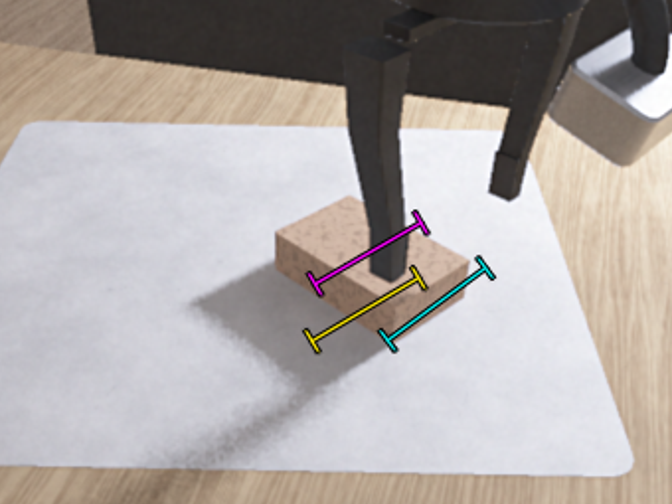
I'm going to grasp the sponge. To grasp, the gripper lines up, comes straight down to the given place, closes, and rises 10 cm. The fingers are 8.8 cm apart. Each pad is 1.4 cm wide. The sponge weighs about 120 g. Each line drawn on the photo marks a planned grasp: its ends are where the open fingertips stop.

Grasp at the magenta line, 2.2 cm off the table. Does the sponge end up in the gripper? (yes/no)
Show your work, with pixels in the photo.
Open fingertips: [315, 284] and [420, 222]
Way in: clear.
The fingers overlap it by 0.4 cm from their tips.
Width at the pads: 6.0 cm
Once gripped, the pads press on it head-on.
Weight: about 120 g
Center of mass: [369, 264], 0.1 cm horizontally from the middle of where it's gripped
The pads can hold that.
Answer: yes
